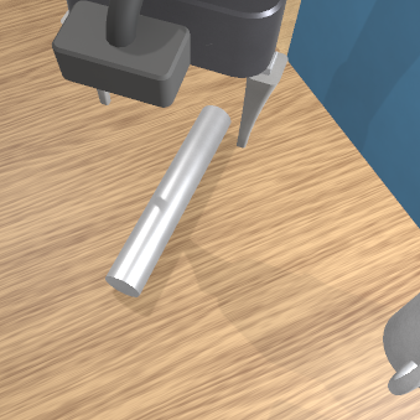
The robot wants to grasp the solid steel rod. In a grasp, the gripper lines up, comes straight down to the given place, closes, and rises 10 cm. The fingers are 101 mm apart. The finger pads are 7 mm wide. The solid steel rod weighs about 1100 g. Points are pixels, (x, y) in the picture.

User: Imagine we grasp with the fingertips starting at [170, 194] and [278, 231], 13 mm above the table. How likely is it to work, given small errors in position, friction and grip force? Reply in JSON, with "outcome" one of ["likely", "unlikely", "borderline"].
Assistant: {"outcome": "unlikely"}
